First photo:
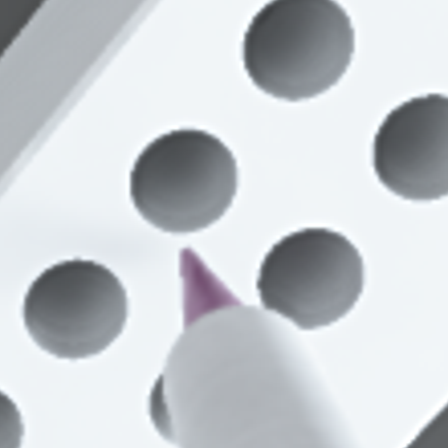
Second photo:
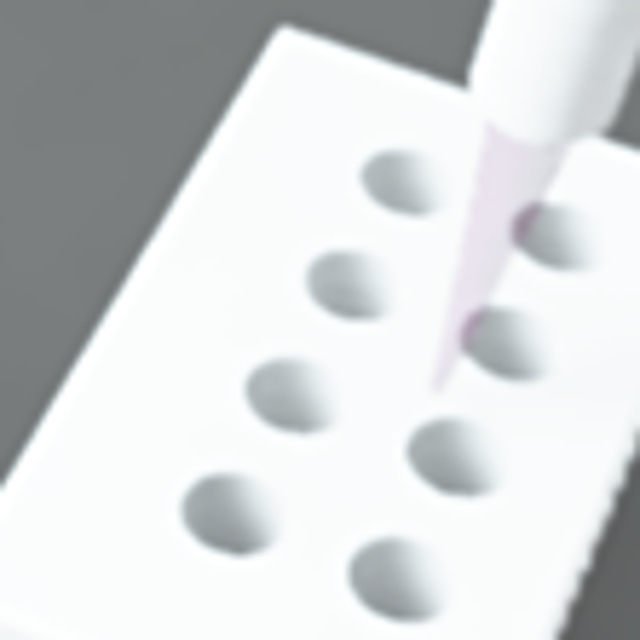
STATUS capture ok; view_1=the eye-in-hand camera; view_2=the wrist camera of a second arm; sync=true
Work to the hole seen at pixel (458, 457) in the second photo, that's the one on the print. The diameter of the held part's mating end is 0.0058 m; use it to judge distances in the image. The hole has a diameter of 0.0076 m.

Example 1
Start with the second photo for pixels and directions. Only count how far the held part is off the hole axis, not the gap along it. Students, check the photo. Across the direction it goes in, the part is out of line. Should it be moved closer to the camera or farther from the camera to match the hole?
Closer
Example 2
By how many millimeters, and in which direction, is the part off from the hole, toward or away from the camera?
4.0 mm away from the camera
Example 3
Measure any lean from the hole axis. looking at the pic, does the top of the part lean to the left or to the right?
right
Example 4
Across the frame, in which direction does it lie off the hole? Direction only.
left
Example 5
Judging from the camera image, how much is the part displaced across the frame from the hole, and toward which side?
2.8 mm toward the left
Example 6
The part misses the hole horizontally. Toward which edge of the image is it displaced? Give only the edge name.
left
